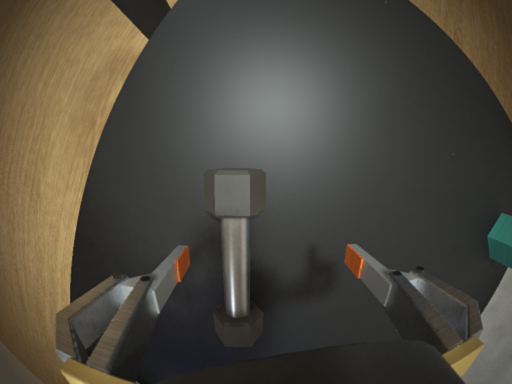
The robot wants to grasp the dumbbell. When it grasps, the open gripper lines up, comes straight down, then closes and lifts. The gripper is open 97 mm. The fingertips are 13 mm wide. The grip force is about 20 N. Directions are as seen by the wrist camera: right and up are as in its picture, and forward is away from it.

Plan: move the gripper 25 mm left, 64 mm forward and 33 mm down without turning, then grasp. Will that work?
Yes.
